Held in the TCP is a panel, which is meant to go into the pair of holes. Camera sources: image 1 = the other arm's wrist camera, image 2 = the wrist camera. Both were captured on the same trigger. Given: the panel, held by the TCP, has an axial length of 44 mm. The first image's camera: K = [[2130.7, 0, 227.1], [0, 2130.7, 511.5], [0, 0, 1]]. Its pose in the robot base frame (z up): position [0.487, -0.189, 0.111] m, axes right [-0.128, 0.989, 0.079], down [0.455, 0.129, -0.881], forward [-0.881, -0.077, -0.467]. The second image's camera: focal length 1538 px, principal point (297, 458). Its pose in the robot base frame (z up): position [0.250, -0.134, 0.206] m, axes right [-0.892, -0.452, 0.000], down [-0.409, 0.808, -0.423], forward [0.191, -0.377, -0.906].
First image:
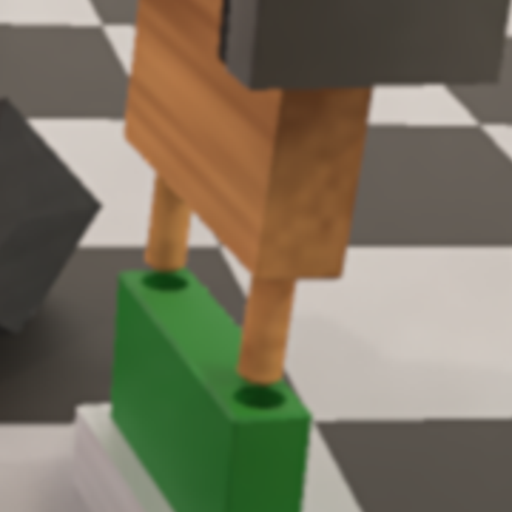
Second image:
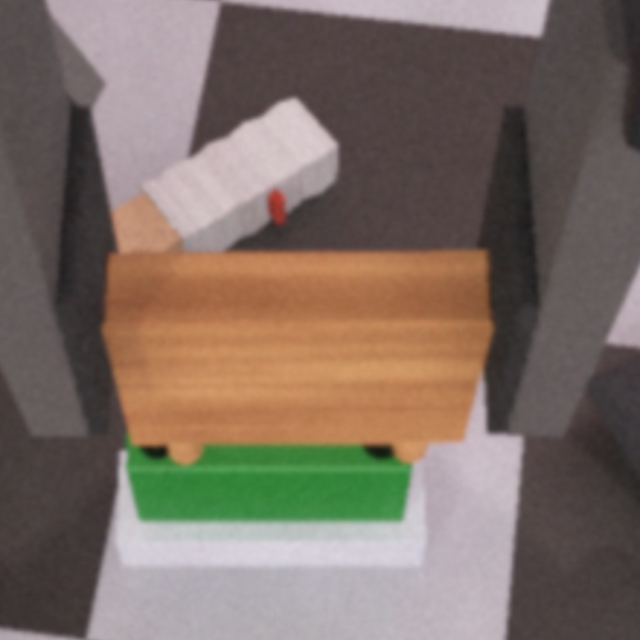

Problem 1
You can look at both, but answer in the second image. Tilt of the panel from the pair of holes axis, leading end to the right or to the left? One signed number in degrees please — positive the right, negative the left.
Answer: 0
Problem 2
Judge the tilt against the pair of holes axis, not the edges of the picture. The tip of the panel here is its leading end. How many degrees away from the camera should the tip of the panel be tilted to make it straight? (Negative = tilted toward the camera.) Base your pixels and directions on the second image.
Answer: -3°
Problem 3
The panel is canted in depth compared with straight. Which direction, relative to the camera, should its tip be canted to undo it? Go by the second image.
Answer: Toward the camera
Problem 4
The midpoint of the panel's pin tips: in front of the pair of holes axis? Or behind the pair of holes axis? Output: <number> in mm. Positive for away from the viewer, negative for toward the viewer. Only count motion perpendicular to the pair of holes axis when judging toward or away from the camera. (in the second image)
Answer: -1.3
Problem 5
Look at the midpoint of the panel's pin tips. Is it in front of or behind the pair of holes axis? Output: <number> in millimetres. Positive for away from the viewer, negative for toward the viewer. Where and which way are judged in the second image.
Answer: -1.3
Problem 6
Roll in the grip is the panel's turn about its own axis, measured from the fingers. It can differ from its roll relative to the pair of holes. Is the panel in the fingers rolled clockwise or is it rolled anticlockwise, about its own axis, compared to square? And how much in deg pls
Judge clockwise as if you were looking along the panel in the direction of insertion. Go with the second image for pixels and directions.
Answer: 0°
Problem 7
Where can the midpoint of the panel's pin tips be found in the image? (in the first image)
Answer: (209, 319)
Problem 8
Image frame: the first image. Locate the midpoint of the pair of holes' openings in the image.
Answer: (209, 336)
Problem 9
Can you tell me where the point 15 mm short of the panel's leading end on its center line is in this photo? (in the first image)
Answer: (228, 178)
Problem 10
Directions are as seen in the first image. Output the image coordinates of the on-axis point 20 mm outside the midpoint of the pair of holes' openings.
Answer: (225, 144)
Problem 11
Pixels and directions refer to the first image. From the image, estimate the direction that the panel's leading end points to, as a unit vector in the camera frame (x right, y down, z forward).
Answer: [-0.13, 0.88, 0.45]
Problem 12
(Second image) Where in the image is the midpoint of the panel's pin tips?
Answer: (297, 449)
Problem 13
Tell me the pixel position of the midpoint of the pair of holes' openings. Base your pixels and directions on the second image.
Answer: (269, 441)
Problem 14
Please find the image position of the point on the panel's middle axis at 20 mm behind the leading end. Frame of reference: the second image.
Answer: (297, 384)
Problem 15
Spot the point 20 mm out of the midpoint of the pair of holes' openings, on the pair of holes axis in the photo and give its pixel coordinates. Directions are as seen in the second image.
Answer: (266, 368)
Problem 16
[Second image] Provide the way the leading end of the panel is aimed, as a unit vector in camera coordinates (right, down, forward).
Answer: [0.00, 0.37, 0.93]
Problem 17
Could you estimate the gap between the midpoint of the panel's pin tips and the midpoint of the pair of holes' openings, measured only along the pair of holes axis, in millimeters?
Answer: 0.2
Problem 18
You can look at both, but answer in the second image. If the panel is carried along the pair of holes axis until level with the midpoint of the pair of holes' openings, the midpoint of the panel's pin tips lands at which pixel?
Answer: (297, 450)
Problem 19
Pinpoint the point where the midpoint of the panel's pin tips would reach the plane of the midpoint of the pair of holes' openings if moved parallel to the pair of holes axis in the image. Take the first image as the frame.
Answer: (208, 321)
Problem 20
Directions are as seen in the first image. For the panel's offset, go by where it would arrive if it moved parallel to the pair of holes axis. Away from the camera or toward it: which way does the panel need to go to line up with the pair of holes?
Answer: toward
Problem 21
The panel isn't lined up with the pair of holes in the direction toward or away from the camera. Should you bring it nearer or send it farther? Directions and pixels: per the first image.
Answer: Nearer
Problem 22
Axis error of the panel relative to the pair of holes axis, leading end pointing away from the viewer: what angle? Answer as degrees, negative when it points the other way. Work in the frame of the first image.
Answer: -1
